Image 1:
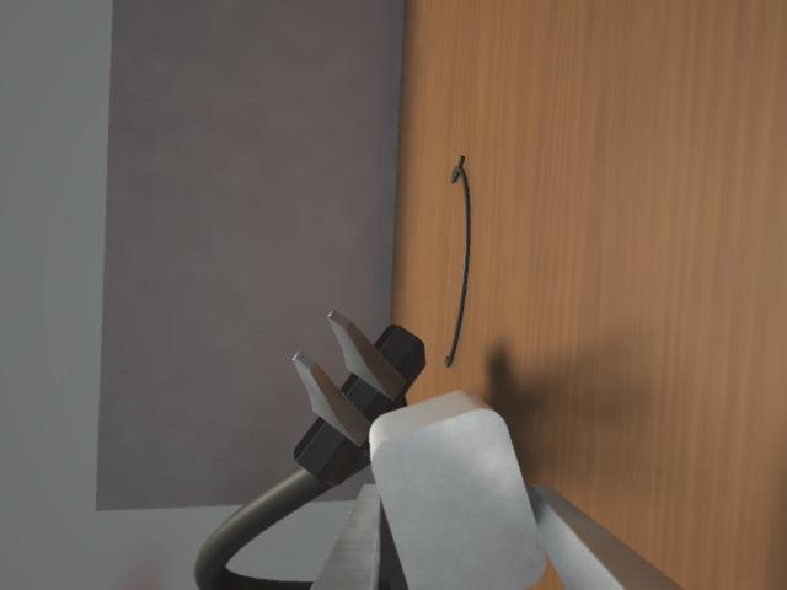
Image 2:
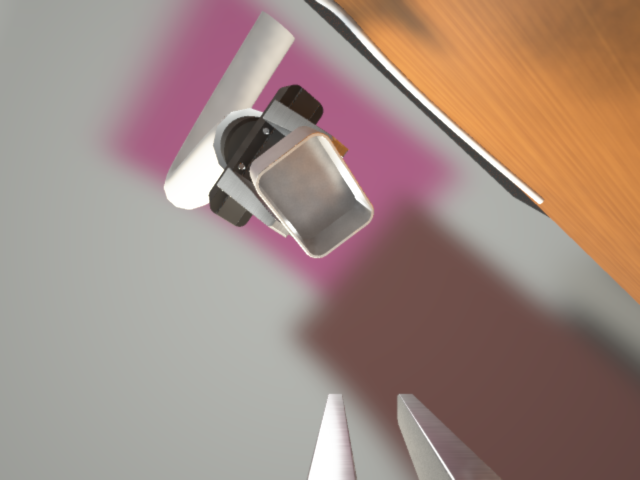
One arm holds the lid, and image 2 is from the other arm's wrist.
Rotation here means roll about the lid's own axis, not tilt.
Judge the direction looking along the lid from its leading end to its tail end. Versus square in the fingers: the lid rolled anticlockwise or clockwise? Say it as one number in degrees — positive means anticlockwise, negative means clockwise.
-17
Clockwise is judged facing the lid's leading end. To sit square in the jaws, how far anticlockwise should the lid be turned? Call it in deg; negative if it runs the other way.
17
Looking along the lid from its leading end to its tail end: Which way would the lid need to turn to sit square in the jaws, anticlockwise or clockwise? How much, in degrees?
Anticlockwise, 17 degrees
